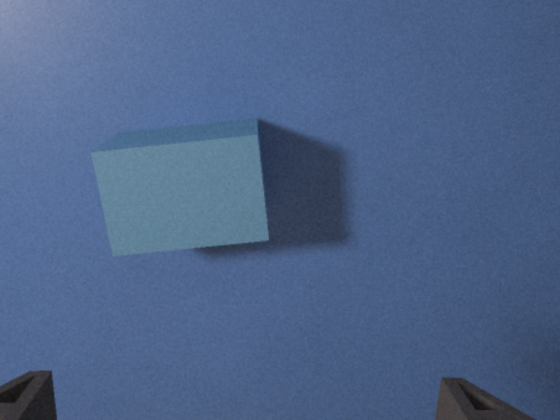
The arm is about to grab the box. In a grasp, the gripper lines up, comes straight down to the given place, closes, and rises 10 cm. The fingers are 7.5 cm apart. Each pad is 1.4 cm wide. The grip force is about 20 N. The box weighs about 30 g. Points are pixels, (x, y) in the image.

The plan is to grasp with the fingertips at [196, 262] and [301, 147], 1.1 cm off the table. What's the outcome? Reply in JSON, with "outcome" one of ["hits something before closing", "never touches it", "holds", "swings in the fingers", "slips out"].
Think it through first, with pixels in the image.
Way in: clear.
The fingers overlap it by 3.2 cm from their tips.
They meet a corner or a slope.
That's too steep for friction to hold.
Answer: {"outcome": "slips out"}
